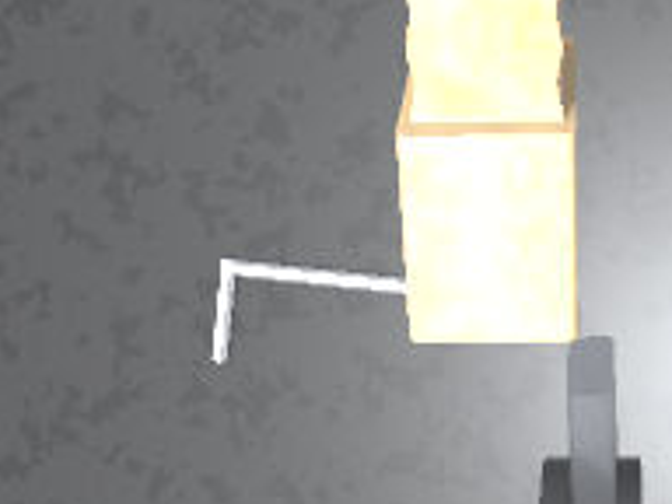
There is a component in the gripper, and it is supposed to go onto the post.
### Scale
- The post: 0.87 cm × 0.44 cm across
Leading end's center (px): (498, 281)
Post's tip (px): (590, 364)
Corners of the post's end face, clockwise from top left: (568, 337), (613, 336), (613, 394), (565, 395)
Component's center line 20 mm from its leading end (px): (490, 78)
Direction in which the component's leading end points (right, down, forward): [0.02, 0.92, 0.39]
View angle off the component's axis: 56°
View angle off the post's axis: 53°
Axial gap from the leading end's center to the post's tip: 12 mm
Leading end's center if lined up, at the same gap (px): (585, 255)
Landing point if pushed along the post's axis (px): (506, 392)
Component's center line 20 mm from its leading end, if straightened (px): (483, 78)
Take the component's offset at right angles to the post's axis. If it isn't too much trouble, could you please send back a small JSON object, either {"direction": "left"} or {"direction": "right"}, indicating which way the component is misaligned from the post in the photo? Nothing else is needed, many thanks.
{"direction": "left"}
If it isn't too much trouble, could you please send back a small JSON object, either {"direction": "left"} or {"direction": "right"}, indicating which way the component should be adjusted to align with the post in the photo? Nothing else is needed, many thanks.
{"direction": "right"}
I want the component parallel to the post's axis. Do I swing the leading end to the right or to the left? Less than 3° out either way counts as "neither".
neither
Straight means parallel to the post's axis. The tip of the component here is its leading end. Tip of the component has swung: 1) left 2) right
1
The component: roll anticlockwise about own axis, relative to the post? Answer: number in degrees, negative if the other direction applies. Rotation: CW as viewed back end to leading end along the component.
2
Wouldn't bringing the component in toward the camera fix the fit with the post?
No
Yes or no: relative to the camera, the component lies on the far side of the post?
No
